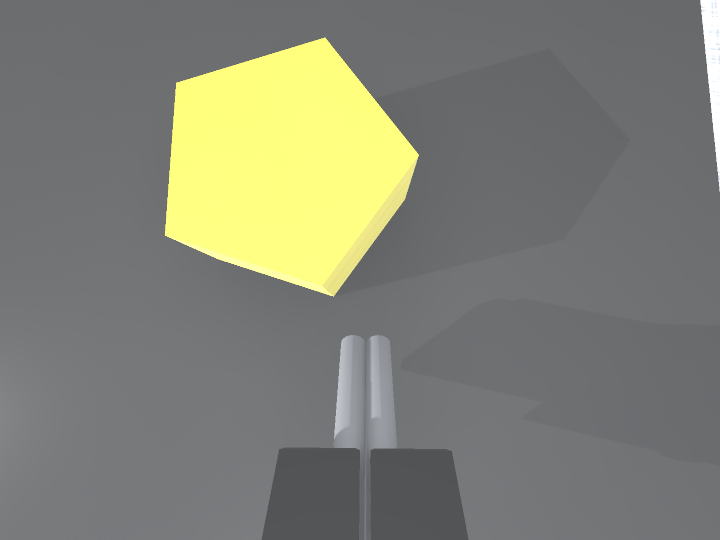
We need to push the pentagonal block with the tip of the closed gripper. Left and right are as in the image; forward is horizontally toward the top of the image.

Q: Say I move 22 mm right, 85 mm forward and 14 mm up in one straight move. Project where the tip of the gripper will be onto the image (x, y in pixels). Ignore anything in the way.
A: [436, 82]

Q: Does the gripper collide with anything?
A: Yes.

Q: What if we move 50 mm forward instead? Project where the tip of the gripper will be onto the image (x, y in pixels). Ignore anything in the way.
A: [365, 204]

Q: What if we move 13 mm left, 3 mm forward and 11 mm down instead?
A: [329, 345]
